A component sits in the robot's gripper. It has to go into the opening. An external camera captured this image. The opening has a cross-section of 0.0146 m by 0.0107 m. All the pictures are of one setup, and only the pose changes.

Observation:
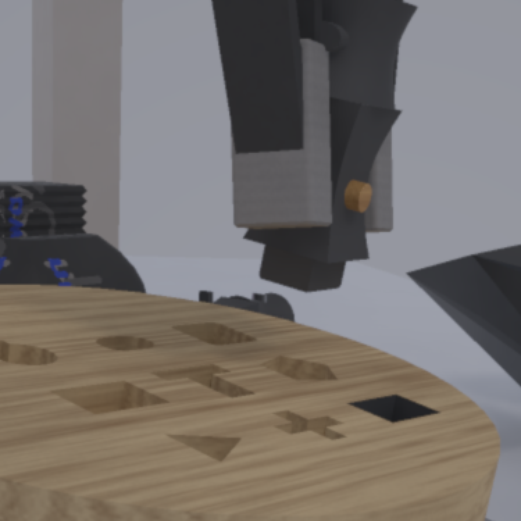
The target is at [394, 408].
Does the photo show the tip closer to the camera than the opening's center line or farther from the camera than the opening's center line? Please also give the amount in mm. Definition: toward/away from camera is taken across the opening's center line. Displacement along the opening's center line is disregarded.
Farther, 13.0 mm
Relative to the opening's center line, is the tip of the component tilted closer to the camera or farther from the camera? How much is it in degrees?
Closer, 2.8°

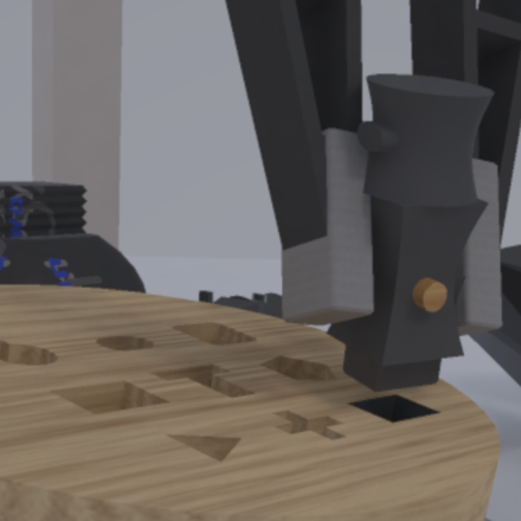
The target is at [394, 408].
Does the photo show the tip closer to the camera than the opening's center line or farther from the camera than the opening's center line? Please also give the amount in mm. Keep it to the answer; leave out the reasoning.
Farther, 1.8 mm
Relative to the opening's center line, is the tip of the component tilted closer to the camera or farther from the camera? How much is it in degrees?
Farther, 4.4°

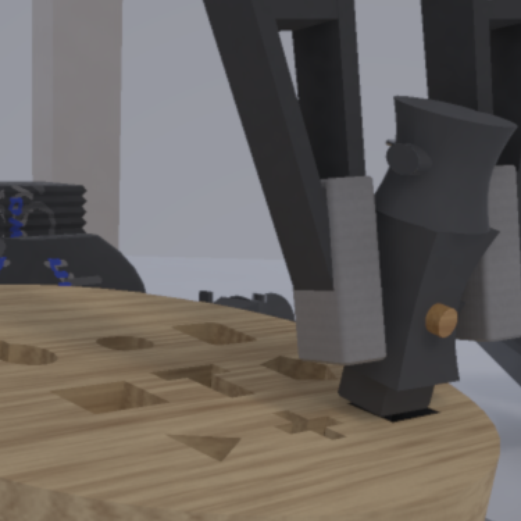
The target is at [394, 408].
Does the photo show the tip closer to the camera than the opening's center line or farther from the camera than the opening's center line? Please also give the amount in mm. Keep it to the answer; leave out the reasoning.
Closer, 2.1 mm
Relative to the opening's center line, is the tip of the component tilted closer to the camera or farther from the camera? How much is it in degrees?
Farther, 1.5°

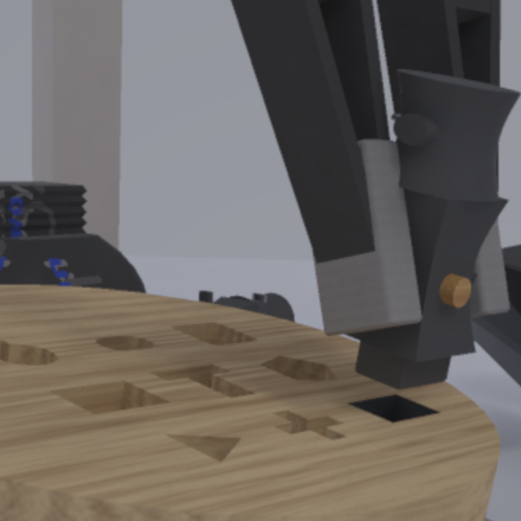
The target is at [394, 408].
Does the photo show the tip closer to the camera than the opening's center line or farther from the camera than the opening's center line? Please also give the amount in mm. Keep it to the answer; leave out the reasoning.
0.0 mm
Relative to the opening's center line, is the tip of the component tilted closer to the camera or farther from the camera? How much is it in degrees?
0.0°

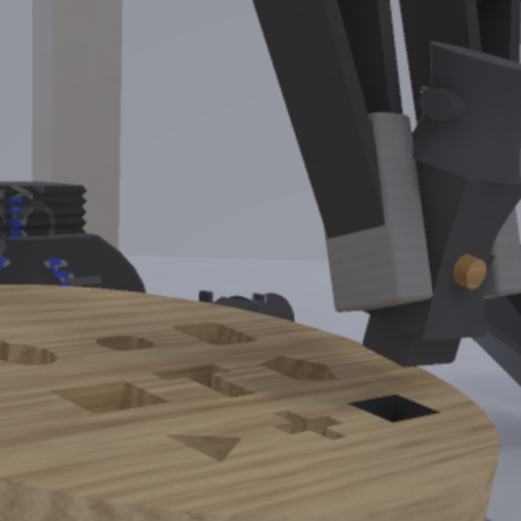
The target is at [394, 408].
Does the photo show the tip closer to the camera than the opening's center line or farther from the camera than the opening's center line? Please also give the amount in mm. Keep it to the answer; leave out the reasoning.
Closer, 1.5 mm
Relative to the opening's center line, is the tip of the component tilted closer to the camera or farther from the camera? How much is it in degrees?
Farther, 1.3°

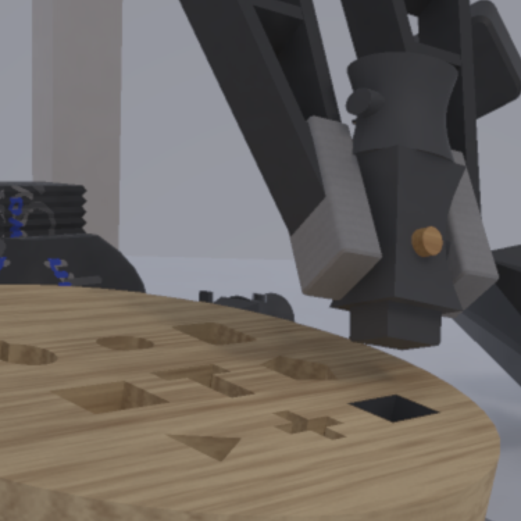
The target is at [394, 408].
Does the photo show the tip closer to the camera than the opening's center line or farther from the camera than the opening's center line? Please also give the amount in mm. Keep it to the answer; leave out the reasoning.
Farther, 12.6 mm
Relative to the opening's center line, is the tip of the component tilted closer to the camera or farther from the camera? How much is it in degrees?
Closer, 23.0°
